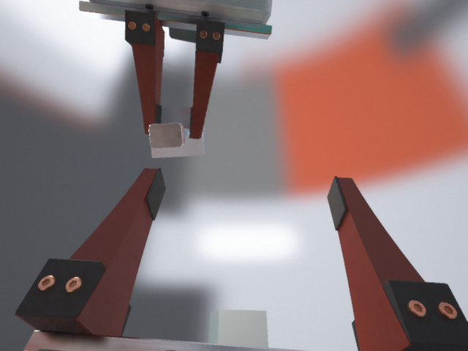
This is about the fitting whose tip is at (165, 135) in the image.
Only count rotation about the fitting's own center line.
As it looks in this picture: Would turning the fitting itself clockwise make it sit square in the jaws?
Yes
